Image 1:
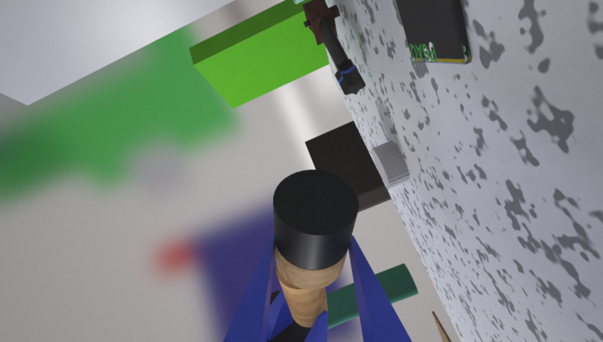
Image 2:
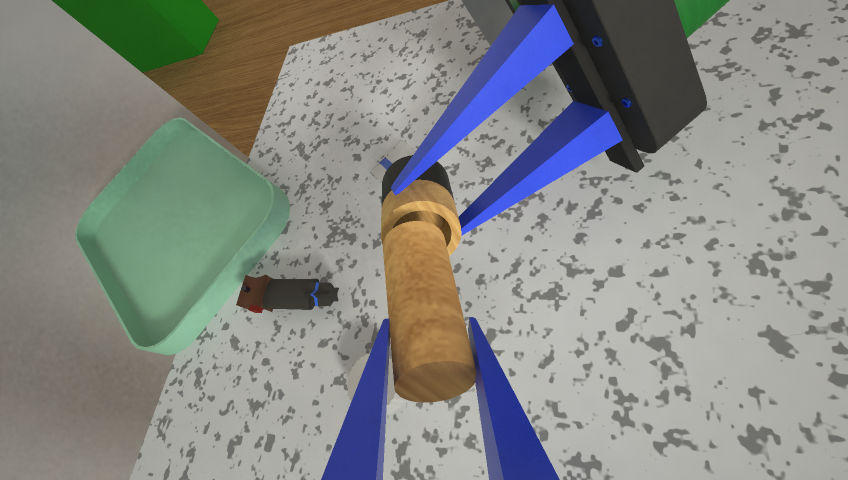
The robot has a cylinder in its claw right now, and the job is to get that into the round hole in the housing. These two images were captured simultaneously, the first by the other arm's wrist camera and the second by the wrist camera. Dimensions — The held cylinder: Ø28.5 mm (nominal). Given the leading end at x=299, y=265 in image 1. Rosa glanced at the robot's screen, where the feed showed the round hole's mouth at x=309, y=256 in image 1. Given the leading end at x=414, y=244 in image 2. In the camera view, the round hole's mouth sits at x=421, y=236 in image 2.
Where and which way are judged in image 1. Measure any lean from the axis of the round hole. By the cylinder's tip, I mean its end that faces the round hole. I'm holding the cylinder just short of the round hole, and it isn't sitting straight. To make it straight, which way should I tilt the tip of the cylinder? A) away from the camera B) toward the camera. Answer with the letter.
A
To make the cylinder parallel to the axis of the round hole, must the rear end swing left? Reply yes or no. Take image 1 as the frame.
yes
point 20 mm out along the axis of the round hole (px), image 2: x=424, y=262
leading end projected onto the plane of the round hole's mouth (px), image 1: x=299, y=255
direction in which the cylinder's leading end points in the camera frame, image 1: [-0.10, -0.70, -0.71]
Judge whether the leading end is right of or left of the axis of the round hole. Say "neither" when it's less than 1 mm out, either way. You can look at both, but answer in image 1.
left
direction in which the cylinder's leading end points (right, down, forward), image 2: [-0.13, -0.69, 0.71]
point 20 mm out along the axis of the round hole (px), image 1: x=308, y=273
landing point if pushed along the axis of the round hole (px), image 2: x=412, y=229
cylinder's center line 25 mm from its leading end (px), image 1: x=303, y=283
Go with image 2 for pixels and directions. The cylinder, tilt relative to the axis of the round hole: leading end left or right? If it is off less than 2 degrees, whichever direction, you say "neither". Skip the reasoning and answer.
left
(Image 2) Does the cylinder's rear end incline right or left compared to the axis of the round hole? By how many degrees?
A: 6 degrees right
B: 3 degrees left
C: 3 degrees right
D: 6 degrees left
C
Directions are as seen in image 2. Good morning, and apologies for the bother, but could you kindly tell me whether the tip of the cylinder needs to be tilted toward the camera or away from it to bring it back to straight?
Away
